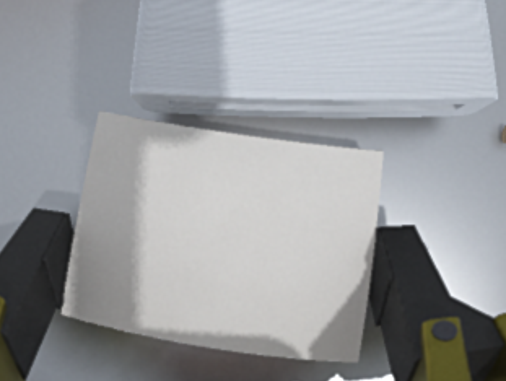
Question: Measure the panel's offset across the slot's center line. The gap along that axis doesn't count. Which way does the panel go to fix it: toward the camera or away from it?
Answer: Toward the camera, 5 mm.

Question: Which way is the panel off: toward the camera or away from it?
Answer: Away from the camera, 5 mm.

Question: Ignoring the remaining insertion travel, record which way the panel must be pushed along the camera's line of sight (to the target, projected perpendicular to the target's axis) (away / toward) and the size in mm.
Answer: Toward, 5 mm

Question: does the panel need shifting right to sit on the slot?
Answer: yes

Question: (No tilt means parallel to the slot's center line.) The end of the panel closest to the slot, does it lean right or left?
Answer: It leans right.
